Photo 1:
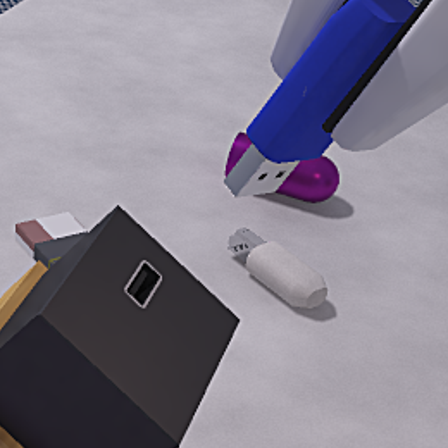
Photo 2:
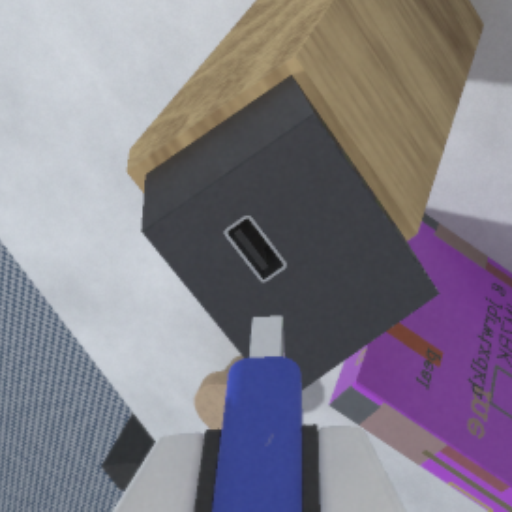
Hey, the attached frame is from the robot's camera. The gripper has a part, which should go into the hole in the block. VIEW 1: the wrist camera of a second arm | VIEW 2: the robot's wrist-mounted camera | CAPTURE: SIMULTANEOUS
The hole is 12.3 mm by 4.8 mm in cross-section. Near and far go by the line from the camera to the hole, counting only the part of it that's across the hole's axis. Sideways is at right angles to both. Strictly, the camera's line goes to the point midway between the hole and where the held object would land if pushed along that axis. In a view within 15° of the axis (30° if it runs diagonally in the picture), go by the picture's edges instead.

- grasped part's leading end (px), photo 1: (248, 187)
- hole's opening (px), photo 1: (143, 283)
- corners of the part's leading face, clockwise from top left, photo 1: (222, 181), (261, 176), (275, 192), (235, 198)
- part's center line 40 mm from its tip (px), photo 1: (370, 32)
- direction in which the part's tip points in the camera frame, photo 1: [-0.40, 0.67, 0.63]
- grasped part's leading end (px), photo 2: (269, 350)
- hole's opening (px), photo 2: (255, 248)
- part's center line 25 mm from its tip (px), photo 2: (262, 483)
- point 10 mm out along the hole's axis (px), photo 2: (261, 273)
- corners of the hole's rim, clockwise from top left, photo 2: (226, 232), (247, 217), (284, 265), (263, 280)
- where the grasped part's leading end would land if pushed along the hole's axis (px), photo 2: (248, 249)
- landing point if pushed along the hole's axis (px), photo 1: (140, 278)
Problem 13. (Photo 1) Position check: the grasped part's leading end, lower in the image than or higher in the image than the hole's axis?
higher
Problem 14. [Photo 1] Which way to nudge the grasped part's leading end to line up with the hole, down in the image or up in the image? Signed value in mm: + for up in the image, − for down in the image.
-1.2
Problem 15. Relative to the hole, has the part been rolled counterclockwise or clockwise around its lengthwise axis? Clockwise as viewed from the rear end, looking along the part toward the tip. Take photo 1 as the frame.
clockwise
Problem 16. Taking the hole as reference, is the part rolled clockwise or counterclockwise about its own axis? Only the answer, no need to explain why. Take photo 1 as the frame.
clockwise
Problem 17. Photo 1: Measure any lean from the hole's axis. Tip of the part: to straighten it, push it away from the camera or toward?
Toward
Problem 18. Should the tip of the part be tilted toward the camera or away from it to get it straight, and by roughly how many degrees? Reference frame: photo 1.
Toward the camera, 2°
